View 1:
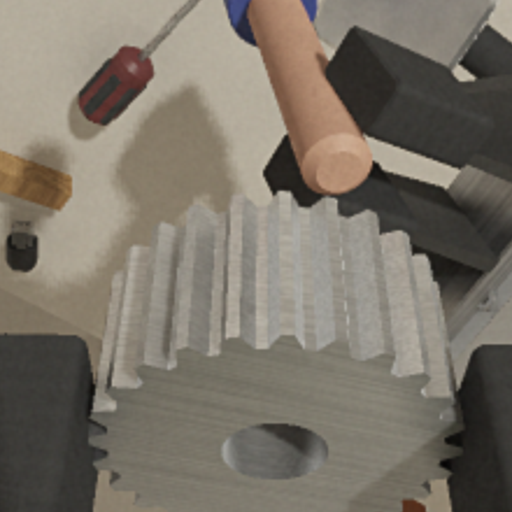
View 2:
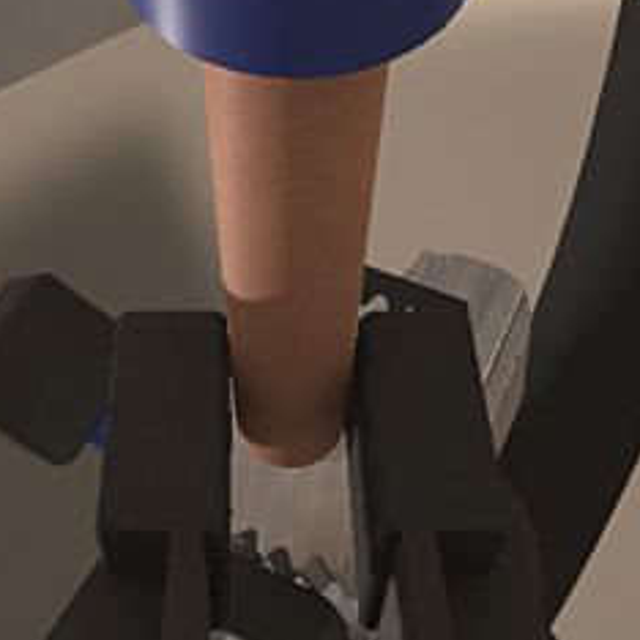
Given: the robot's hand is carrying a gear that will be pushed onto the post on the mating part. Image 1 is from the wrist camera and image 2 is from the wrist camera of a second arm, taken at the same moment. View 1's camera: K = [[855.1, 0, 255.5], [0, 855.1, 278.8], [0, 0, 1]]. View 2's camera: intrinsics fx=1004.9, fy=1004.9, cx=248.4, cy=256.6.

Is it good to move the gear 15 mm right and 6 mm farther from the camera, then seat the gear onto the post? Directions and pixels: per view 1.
No. Swing the gear's tail end 10 degrees right and 3 degrees closer to the camera, pivoting on its leading end. Then make that move, and push it straight on.
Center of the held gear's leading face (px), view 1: (273, 314)
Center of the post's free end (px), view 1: (339, 172)
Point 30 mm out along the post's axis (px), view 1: (390, 297)
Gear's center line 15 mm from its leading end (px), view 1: (274, 413)
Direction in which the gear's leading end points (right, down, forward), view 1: [0.01, -0.73, 0.68]
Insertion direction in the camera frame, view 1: [-0.15, -0.65, 0.74]
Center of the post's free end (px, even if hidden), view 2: (290, 424)
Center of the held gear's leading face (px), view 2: (332, 421)
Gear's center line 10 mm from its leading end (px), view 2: (340, 443)
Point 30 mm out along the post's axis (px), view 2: (288, 518)
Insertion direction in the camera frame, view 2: [-0.03, -0.55, -0.83]
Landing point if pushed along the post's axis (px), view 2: (344, 305)
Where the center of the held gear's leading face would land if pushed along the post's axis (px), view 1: (238, 173)
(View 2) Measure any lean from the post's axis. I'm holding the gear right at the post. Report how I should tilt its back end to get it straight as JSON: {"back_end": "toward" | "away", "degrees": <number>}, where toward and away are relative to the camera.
{"back_end": "toward", "degrees": 6}
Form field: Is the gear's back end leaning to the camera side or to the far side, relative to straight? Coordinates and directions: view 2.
The back end leans 6° to the far side.
